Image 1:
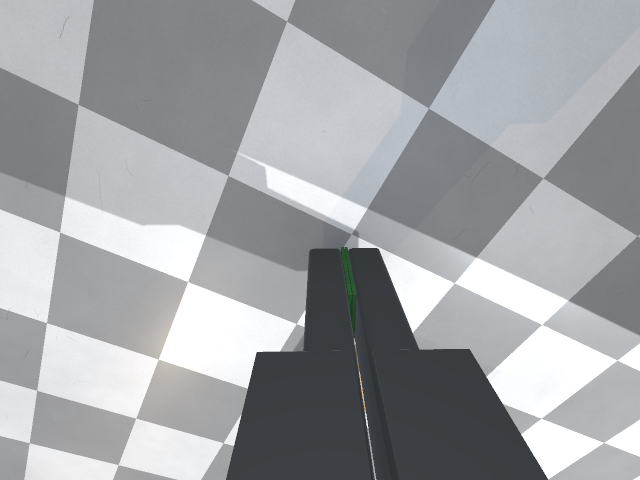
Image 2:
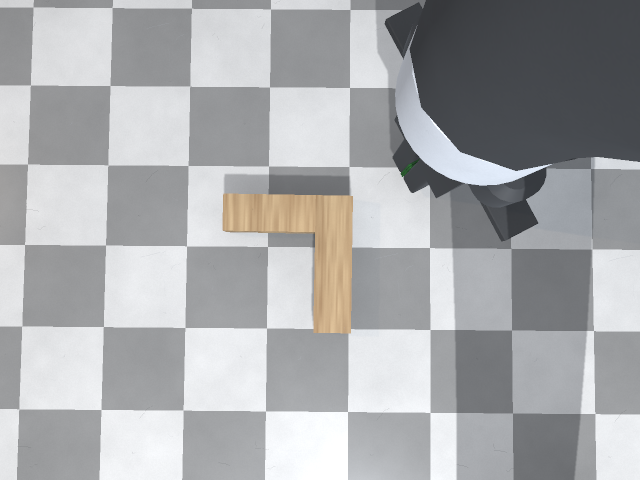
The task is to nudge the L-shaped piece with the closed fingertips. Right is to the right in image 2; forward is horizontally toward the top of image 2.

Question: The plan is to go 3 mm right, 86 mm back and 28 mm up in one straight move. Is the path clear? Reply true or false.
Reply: true
